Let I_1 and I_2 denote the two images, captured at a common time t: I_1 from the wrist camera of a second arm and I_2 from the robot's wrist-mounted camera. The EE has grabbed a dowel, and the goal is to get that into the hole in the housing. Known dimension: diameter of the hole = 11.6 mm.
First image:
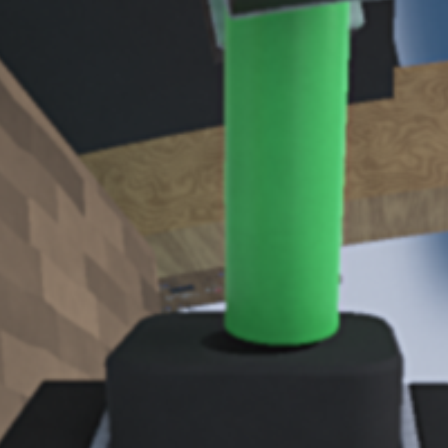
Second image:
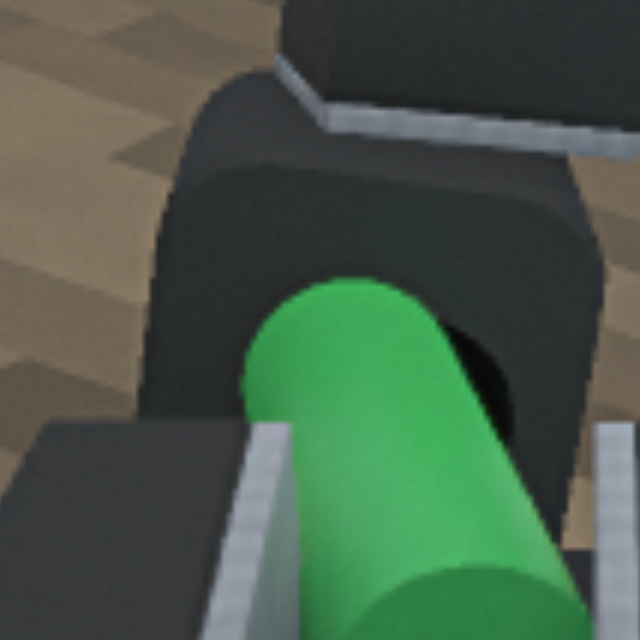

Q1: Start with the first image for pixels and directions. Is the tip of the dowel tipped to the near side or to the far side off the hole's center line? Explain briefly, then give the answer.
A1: If it were straight, the dowel would be seen about 77° from end-on
It's seen about 71° from end-on
Its back end leans 77 - 71 = 6° to the near side, so its tip points to the far side
Final answer: Far side

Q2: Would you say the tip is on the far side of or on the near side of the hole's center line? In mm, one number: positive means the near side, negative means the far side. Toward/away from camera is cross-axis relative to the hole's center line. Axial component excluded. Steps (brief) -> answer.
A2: The first image: tip at (281, 324), hole at (260, 340)
The second image: tip at (348, 383), hole at (407, 420)
Let g be the gap along the axis, d the offset away from the first image's camera, and s the offset to the right in the first image
s ≈ 2.1 mm
In the first image it looks 1.6 mm out along the axis: 0.97 g + 0.24 d = 1.6
In the second image it looks -3.0 mm across the axis (right is positive): -0.99 d + 0.14 s = -3.0
Solving: g = 0.8 mm, d = 3.3 mm
Final answer: -3.3

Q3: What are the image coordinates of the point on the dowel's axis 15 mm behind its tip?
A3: (284, 176)

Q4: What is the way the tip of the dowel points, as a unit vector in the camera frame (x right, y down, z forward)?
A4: [-0.02, 0.90, 0.44]

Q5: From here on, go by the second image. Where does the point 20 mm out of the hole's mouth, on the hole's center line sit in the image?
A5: (415, 564)

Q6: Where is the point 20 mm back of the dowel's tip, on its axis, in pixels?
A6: (398, 518)

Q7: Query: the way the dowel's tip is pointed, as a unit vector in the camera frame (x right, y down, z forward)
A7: [-0.20, -0.37, 0.91]

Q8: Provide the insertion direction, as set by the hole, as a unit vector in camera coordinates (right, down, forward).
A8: [-0.08, -0.38, 0.92]

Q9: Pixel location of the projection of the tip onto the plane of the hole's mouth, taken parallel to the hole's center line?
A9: (348, 378)

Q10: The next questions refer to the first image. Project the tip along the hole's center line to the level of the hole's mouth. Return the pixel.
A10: (281, 332)
